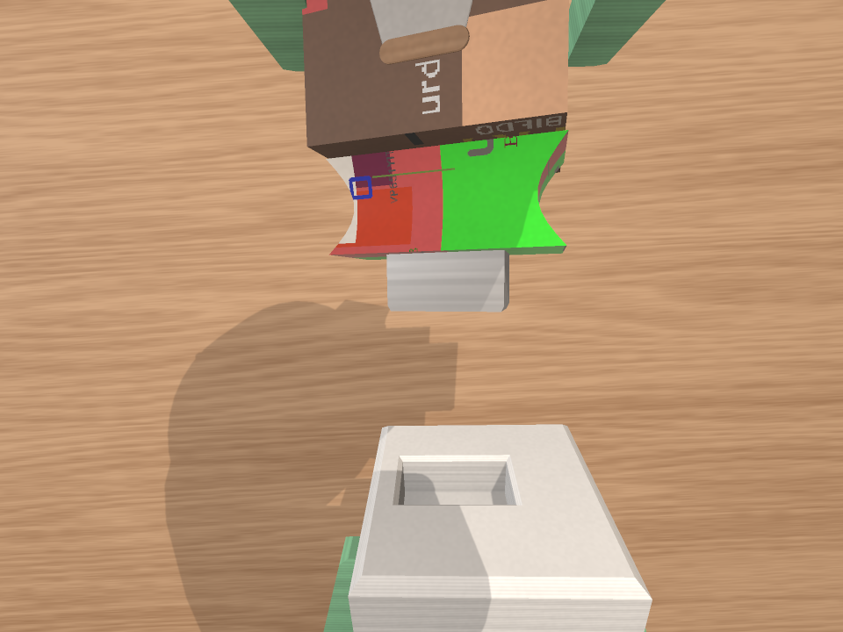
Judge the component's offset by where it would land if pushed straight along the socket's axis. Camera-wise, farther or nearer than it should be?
Farther

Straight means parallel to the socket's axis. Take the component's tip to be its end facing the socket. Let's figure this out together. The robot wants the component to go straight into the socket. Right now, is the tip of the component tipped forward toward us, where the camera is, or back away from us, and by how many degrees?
Forward toward us, 16.9 degrees.

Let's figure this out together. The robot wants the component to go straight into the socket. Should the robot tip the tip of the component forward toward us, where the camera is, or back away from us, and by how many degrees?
Back away from us, 16.9 degrees.

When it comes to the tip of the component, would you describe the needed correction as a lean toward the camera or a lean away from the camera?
Away

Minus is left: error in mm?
-0.7 mm

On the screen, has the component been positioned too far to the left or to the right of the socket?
It has been positioned too far to the left.
